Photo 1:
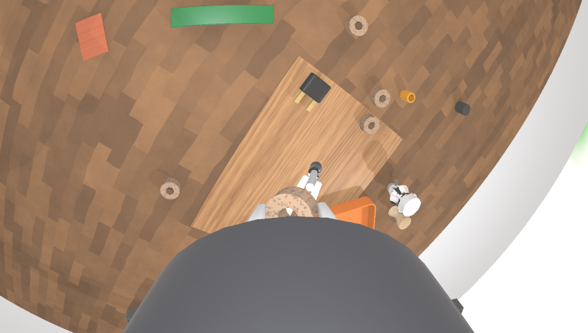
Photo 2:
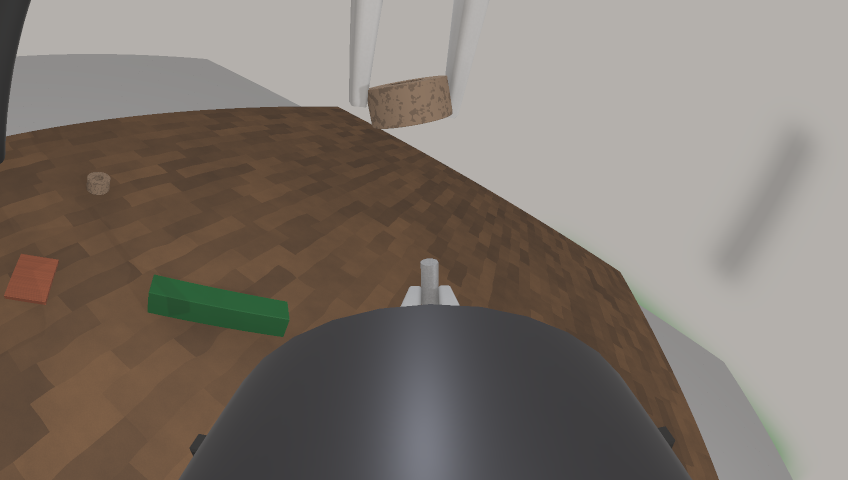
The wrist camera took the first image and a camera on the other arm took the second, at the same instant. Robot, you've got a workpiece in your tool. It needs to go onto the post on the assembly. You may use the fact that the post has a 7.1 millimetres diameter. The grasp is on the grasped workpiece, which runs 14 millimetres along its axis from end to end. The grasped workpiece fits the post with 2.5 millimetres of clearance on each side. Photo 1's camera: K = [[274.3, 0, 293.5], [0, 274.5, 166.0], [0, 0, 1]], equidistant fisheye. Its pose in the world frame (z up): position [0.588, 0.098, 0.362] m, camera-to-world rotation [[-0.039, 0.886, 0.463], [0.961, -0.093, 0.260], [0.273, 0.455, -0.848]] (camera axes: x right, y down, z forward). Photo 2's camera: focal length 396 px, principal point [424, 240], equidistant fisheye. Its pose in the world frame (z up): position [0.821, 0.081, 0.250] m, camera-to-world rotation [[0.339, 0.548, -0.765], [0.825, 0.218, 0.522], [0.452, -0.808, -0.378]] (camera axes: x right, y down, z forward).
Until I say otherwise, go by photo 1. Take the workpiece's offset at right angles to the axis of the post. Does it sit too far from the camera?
No.
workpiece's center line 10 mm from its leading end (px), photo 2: [407, 92]
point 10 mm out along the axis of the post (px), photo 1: [308, 191]
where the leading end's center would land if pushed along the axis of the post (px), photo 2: [416, 260]
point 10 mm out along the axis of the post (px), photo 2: [428, 238]
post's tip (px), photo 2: [429, 262]
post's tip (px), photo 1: [309, 187]
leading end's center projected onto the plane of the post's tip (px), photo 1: [305, 183]
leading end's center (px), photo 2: [412, 119]
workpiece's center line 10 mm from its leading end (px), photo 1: [290, 215]
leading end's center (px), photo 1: [295, 208]

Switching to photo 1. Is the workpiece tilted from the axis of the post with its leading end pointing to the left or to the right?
right

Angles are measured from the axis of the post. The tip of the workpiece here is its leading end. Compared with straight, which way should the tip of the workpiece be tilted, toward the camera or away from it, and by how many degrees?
Away from the camera, 4°

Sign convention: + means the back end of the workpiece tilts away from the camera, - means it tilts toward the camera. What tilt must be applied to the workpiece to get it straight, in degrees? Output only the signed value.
-4

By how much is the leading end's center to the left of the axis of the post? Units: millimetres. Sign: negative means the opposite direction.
4.9
